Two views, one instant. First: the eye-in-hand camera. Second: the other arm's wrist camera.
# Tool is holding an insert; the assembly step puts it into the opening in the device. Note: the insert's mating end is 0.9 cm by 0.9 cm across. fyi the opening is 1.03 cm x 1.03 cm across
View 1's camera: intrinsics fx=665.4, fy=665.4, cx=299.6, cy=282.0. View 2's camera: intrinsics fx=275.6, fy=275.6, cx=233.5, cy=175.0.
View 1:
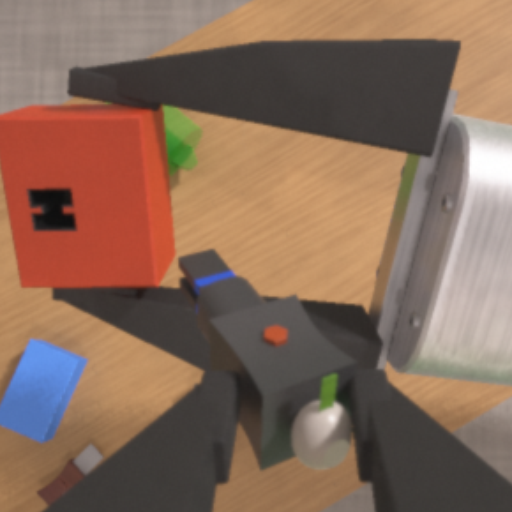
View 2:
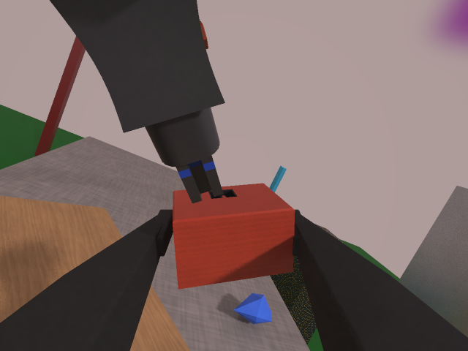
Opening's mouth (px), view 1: (52, 210)
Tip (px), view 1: (195, 267)
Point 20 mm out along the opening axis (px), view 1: (21, 232)
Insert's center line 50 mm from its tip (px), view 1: (298, 404)
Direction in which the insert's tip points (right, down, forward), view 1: [-0.49, -0.53, 0.69]
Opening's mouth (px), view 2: (222, 193)
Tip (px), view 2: (205, 187)
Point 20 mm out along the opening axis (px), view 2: (220, 148)
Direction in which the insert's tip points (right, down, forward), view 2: [0.16, 0.67, 0.72]
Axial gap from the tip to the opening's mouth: 15 mm
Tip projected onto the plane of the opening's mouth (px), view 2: (207, 234)
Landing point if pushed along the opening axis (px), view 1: (204, 248)
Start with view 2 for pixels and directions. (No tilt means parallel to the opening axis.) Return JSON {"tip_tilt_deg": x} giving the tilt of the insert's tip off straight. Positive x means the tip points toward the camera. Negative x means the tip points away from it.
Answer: {"tip_tilt_deg": -32}
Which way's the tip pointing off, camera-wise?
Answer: Away from the camera.
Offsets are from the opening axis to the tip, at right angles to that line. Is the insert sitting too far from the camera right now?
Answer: No
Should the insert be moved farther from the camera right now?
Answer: Yes
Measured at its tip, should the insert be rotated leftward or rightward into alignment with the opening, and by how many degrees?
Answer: Leftward, 11°
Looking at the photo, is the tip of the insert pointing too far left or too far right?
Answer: It's pointing too far right.
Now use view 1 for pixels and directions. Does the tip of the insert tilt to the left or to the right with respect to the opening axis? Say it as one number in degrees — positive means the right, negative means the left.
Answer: -30
